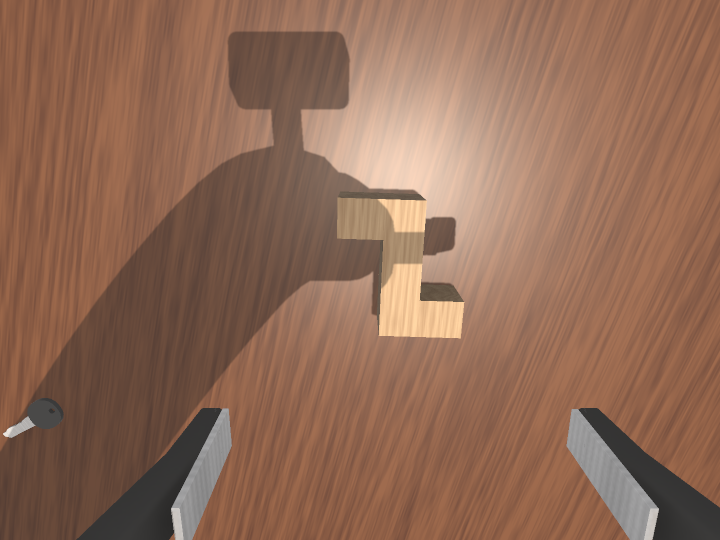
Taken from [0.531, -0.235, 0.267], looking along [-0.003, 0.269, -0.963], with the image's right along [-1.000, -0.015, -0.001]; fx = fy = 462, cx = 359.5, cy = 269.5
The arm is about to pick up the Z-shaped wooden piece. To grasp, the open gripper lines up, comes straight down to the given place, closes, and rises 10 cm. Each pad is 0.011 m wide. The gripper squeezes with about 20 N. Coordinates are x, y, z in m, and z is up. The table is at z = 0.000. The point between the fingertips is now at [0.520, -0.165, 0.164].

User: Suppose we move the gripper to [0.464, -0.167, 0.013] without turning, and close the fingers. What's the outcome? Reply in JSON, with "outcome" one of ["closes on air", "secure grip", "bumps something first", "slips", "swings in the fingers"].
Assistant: {"outcome": "bumps something first"}

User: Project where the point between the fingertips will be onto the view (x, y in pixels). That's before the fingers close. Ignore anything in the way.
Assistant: [476, 266]

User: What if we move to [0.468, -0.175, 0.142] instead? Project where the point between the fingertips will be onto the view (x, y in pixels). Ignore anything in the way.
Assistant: [570, 355]

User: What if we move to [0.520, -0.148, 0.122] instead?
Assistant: [387, 396]

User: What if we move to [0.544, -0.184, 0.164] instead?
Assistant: [305, 357]

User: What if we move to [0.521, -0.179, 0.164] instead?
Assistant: [398, 378]
